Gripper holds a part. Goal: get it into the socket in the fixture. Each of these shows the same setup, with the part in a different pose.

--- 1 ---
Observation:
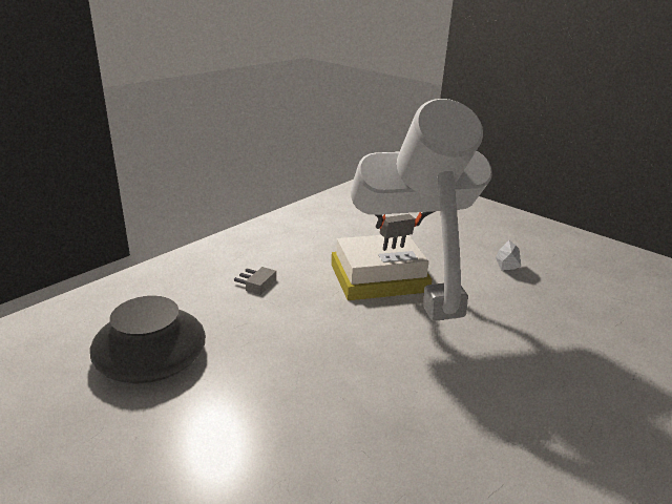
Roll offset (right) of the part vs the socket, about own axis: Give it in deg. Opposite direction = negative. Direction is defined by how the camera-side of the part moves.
15.3

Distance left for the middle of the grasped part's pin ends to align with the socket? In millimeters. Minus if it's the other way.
-6.3

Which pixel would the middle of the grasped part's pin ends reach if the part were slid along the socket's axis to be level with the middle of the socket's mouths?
(392, 256)

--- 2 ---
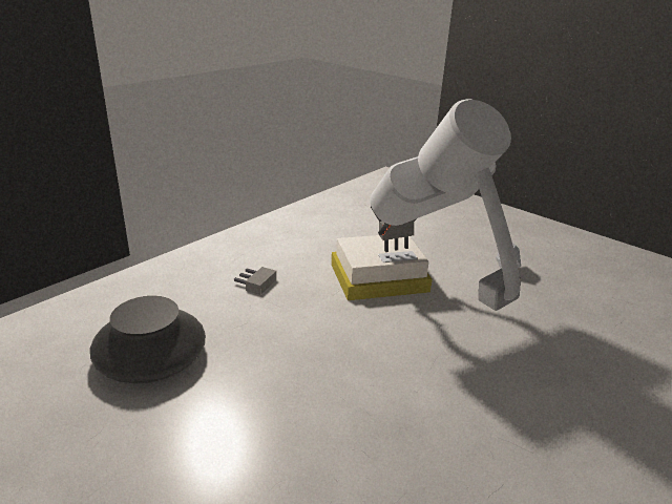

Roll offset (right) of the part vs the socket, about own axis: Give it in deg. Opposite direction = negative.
0.8

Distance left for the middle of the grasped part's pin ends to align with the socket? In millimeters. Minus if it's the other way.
-2.7

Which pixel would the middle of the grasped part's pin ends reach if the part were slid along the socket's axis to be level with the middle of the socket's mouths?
(395, 255)

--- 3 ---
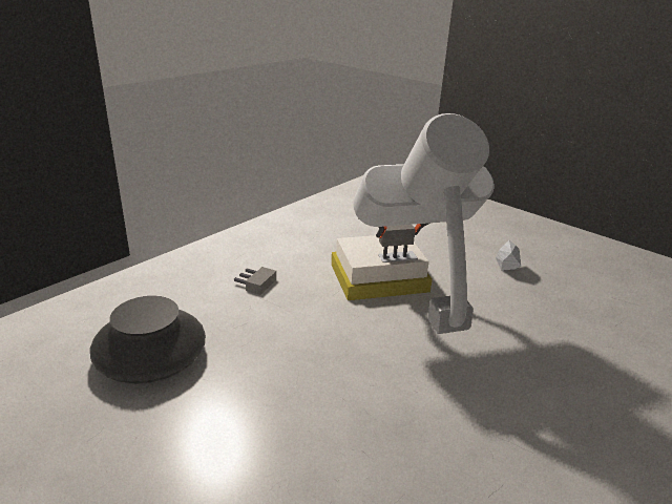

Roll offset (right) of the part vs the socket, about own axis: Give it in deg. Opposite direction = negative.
0.0

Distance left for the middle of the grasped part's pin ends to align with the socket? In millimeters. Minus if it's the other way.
-3.7

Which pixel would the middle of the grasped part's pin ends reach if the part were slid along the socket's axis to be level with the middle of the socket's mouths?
(394, 257)

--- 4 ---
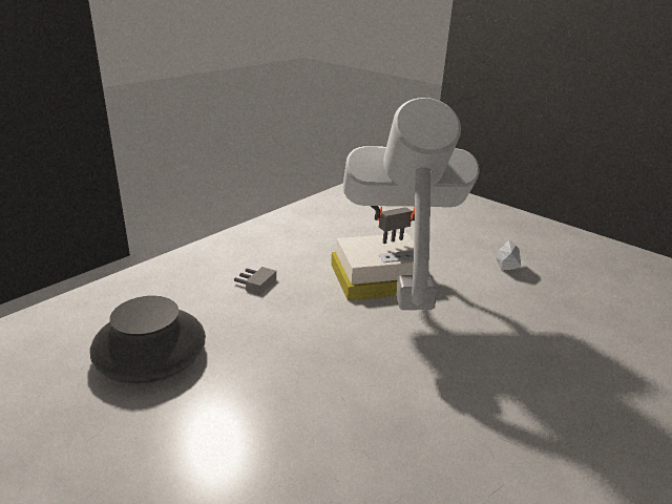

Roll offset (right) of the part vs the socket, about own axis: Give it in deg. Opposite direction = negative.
17.1

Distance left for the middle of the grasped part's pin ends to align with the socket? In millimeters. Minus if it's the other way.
-7.8

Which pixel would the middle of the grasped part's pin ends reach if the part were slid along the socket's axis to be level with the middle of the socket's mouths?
(392, 246)

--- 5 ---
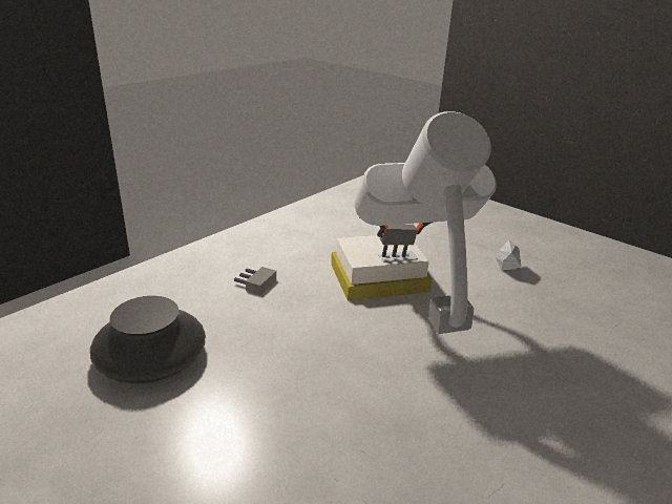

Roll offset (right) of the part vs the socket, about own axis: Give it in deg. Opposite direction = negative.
-0.8

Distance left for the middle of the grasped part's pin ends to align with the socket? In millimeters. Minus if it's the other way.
-5.0

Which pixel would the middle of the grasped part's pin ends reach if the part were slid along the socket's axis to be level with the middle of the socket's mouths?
(393, 258)

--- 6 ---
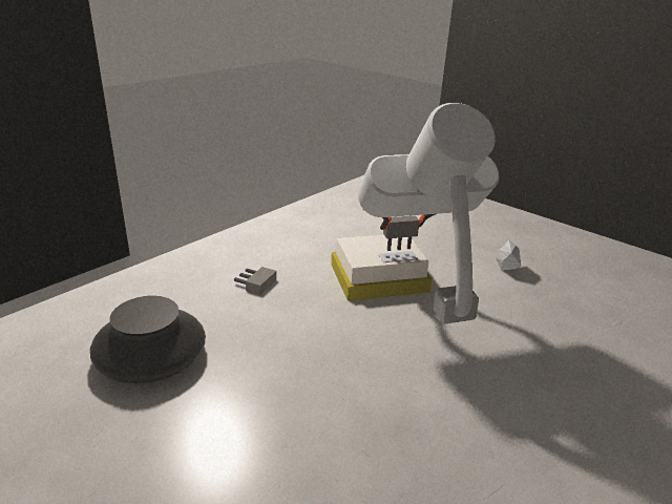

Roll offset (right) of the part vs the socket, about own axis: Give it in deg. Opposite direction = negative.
0.0

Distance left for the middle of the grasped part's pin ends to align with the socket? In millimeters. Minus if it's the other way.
0.0

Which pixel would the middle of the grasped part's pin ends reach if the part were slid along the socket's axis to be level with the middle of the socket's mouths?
(398, 256)

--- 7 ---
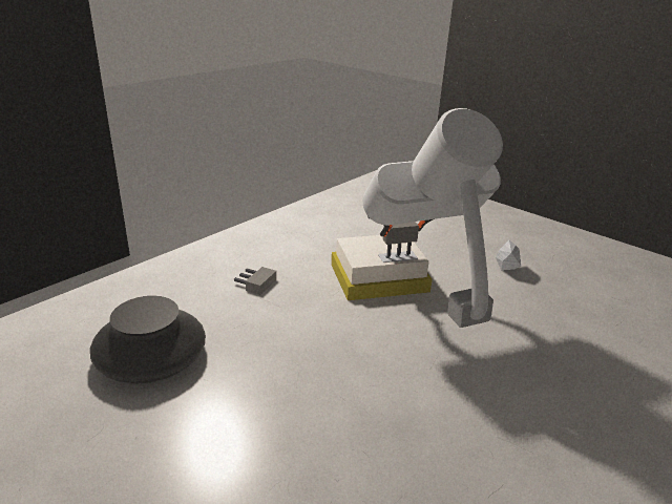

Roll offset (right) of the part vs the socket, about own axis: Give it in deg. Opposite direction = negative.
1.3

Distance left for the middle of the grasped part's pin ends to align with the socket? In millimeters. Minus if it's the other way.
0.4

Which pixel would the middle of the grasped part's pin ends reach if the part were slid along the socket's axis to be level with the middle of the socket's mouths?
(398, 257)

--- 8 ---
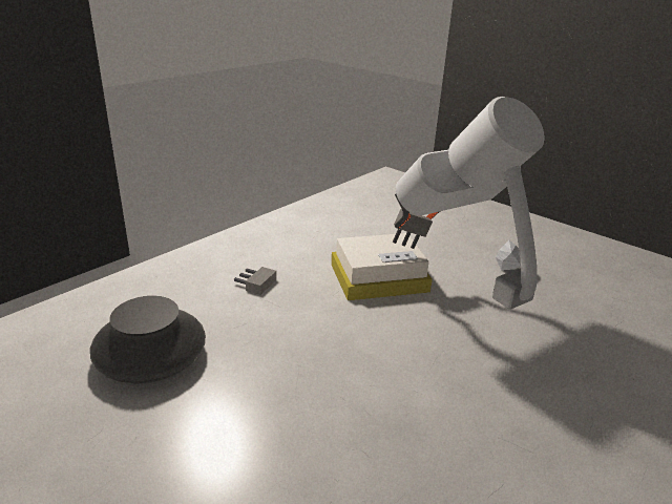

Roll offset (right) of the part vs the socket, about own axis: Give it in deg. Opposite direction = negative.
-1.6

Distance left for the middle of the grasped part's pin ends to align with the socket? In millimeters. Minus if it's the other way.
4.5

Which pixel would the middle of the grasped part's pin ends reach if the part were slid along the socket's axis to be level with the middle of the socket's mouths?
(402, 255)
